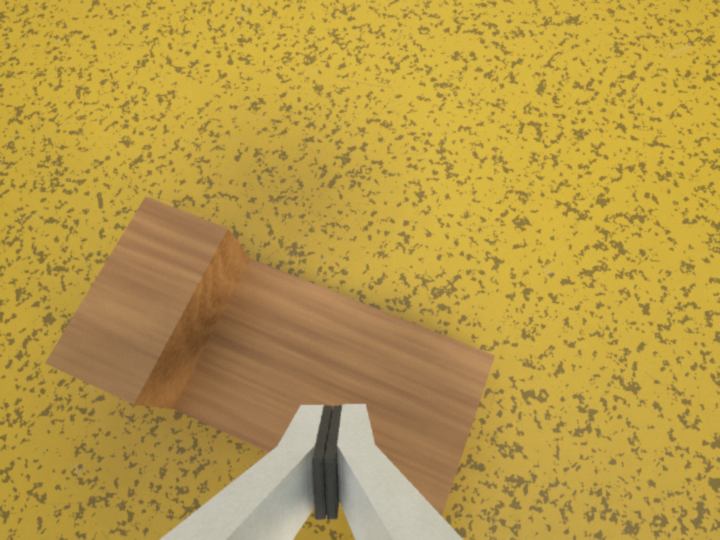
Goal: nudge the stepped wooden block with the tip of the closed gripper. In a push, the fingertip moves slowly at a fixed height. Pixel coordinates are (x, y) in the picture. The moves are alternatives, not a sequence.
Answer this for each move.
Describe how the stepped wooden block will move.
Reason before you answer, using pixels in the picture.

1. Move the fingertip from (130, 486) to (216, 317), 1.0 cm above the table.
Center of mass: (261, 350)
Looking along the push, its line passes 1.8 cm left of the center of mass.
Pushing on the left turns it clockwise.
Answer: It slides, and turns clockwise by about 30° (seen from above).

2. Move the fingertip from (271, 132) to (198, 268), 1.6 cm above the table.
Center of mass: (261, 350)
Looking along the push, its line passes 2.8 cm right of the center of mass.
Pushing on the right turns it counterclockwise.
Answer: It slides, and turns counterclockwise by about 25° (seen from above).
